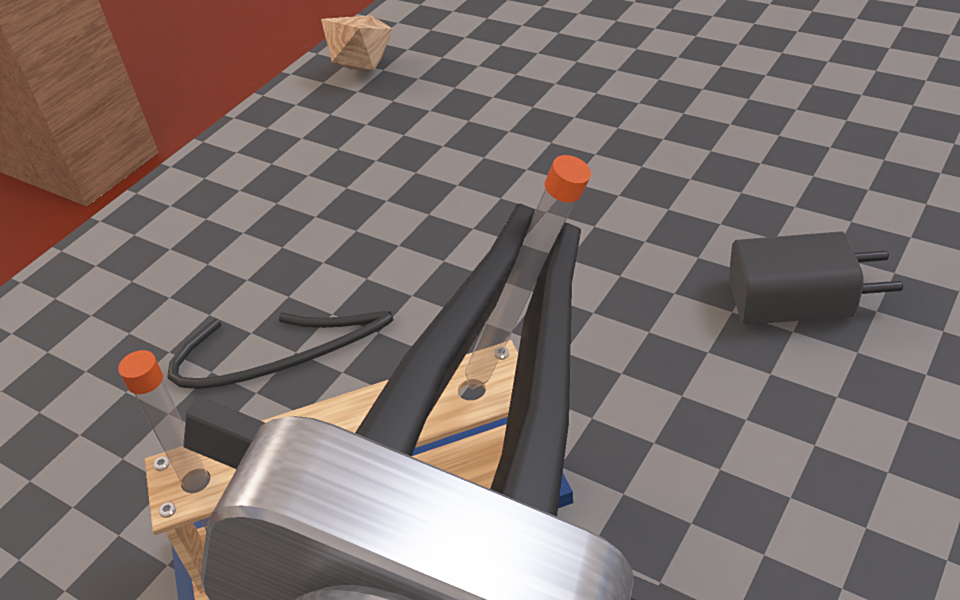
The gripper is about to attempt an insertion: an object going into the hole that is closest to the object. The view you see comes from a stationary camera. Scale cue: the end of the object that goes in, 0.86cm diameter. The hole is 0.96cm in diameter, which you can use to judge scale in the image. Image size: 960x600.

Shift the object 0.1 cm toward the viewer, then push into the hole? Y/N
No. That move goes the wrong way. Tilt the object's top 20° to the left and 9° away from the viewer, pivoting on its bottom. Move the object 0.1 cm away from the viewer. Then slide it straight in.

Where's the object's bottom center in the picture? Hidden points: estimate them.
(471, 386)

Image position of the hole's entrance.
(471, 389)

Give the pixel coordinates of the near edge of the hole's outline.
(473, 400)

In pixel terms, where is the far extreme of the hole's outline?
(470, 379)

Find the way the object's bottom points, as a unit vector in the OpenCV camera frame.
[-0.26, 0.63, 0.73]

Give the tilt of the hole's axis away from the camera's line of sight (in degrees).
41

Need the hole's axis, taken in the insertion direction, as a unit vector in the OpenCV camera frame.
[0.11, 0.72, 0.68]

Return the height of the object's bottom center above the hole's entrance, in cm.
0.2

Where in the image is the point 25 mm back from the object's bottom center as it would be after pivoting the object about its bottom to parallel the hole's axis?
(463, 334)

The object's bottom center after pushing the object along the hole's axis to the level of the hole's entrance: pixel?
(472, 391)
